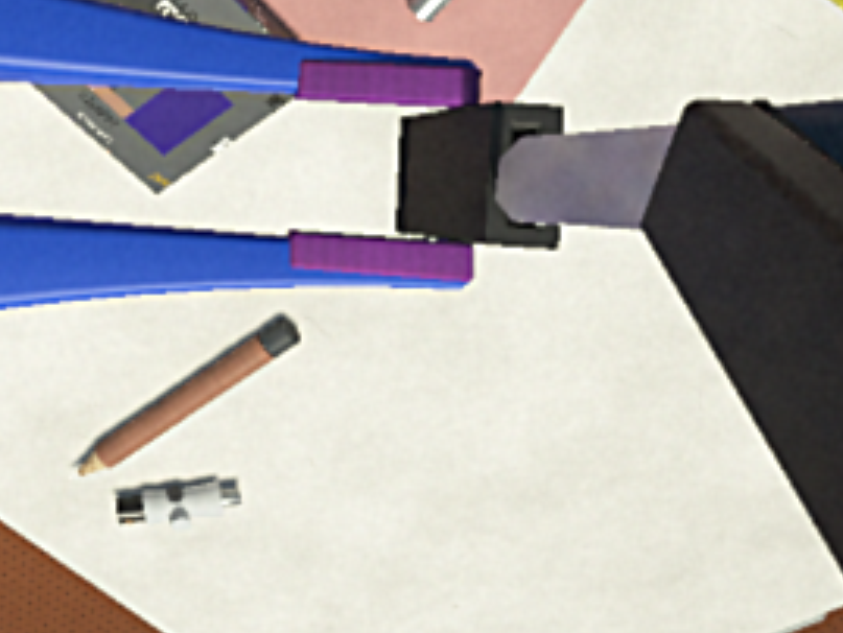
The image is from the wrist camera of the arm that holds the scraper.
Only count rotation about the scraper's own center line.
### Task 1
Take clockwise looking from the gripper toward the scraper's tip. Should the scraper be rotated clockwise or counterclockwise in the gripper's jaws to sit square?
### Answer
Counterclockwise
